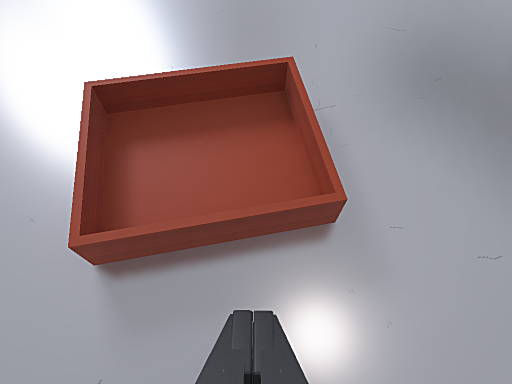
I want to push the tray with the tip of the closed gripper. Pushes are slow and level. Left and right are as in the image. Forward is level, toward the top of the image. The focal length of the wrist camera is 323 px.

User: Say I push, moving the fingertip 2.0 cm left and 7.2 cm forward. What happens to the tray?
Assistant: It slides along with almost no turn.

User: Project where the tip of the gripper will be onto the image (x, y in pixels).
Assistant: [213, 171]

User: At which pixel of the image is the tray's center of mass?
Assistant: [205, 154]

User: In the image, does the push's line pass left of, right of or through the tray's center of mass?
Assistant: Through it

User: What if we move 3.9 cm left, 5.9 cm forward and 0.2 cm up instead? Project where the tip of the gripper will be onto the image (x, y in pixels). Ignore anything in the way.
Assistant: [171, 190]

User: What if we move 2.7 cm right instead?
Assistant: [322, 323]
